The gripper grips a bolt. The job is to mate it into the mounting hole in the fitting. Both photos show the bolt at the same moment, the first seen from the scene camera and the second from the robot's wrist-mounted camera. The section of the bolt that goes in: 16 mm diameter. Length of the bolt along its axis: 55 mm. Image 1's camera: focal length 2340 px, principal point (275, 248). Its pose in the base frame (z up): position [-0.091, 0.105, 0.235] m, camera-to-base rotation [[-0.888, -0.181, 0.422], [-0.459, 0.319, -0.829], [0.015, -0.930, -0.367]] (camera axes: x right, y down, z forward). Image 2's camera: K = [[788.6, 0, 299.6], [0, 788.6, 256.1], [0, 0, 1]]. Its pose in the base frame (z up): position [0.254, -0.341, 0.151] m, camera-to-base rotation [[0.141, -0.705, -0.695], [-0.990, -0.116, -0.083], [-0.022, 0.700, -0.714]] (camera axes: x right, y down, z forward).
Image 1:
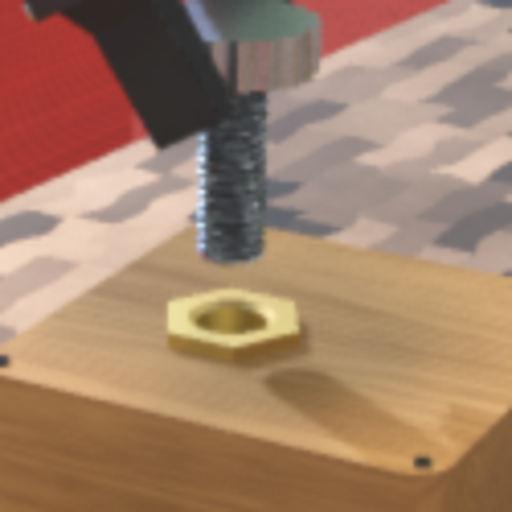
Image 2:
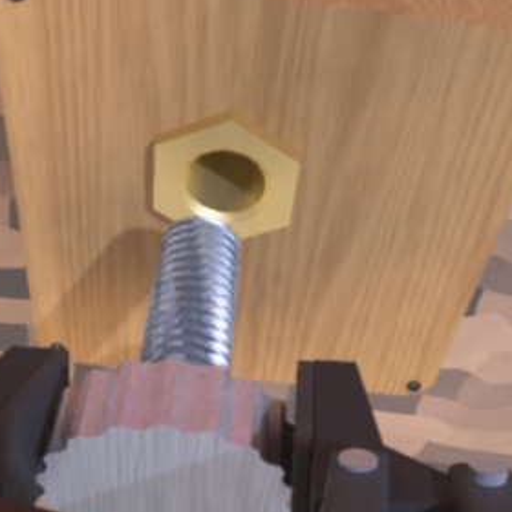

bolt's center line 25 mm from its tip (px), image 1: (232, 150)
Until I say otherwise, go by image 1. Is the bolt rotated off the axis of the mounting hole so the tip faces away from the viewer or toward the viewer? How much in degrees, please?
1° toward
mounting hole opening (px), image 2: (224, 187)
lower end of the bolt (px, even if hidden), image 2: (201, 243)
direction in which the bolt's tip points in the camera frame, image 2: [0.01, -0.70, 0.71]
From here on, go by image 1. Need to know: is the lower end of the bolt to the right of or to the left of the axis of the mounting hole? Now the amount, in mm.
0.3 mm left
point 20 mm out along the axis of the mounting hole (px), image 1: (232, 235)
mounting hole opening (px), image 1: (232, 316)
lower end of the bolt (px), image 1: (231, 254)
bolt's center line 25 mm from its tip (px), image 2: (188, 340)
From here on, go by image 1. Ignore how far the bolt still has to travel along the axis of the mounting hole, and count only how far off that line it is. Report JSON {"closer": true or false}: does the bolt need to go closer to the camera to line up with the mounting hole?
{"closer": false}
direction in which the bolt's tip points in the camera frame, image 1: [-0.02, 0.94, 0.35]
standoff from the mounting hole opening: 16.6 mm
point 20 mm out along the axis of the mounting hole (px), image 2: (215, 252)
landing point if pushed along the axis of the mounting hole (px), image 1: (230, 322)
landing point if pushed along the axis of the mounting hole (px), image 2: (210, 190)
